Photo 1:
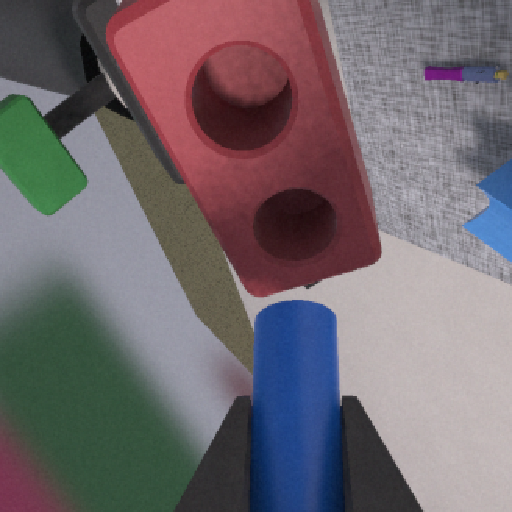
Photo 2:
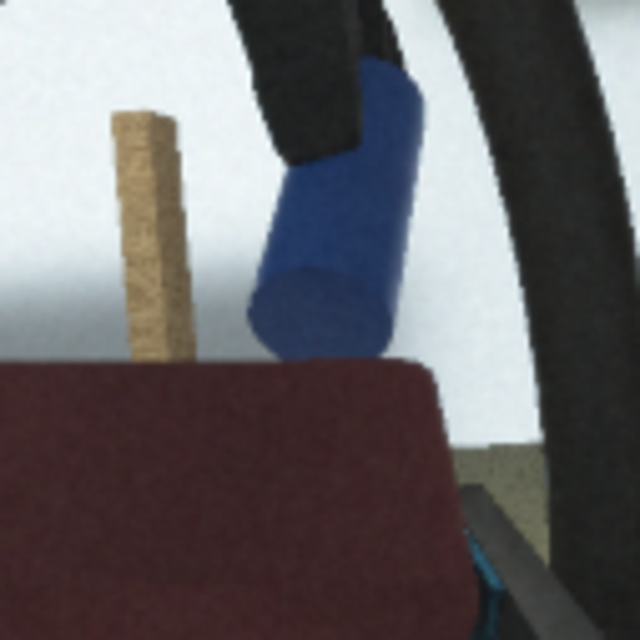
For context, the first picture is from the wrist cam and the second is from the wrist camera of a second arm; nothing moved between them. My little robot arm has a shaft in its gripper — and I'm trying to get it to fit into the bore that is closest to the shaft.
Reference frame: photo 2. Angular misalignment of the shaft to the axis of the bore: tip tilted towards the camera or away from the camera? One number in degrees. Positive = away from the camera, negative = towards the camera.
3
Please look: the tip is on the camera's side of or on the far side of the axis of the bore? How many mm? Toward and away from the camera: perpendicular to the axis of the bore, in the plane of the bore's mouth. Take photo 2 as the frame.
2.4 mm to the camera's side
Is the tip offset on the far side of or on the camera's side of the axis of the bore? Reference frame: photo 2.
Camera's side
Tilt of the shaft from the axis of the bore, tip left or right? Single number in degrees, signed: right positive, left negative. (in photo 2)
-14
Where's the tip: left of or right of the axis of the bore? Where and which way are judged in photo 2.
Right
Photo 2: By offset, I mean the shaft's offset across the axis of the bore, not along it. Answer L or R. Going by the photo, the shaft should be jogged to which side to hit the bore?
L
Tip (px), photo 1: (295, 322)
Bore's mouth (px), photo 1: (294, 230)
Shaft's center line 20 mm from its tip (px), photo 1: (295, 392)
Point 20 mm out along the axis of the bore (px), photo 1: (295, 277)
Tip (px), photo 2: (320, 322)
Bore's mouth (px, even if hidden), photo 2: (254, 470)
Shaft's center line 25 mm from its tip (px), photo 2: (344, 209)
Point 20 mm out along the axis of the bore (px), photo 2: (247, 365)
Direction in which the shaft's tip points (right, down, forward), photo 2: [-0.25, 0.70, -0.67]
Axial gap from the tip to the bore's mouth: 25.0 mm
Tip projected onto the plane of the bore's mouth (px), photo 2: (336, 450)
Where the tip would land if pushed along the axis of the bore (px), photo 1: (294, 262)
